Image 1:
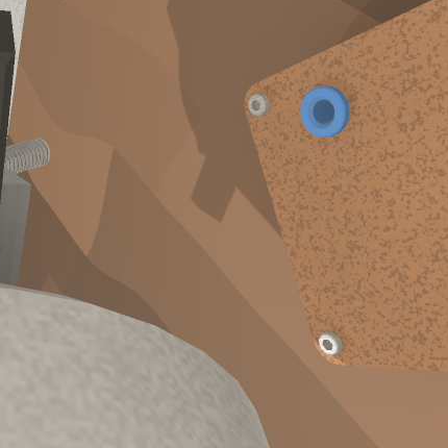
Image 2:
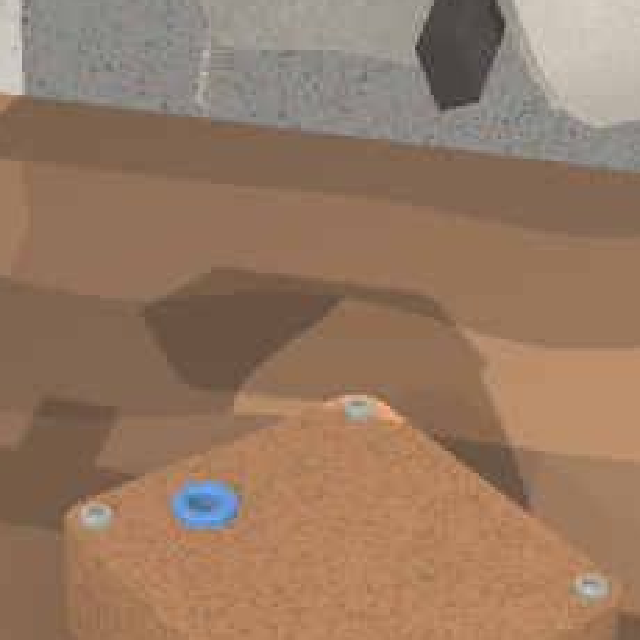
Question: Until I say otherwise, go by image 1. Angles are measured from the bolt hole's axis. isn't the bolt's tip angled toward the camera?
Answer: no
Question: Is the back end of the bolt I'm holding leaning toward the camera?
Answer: Yes.
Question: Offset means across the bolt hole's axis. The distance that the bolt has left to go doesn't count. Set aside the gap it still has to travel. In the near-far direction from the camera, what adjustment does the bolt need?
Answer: Move it farther from the camera.
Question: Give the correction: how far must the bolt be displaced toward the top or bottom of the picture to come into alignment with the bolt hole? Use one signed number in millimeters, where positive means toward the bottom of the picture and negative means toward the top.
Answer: +3.0 mm
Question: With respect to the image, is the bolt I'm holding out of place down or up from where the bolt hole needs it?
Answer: up
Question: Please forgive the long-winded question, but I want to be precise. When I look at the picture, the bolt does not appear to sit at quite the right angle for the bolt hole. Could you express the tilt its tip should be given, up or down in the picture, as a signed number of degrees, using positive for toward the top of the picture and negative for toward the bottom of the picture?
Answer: -4.4°
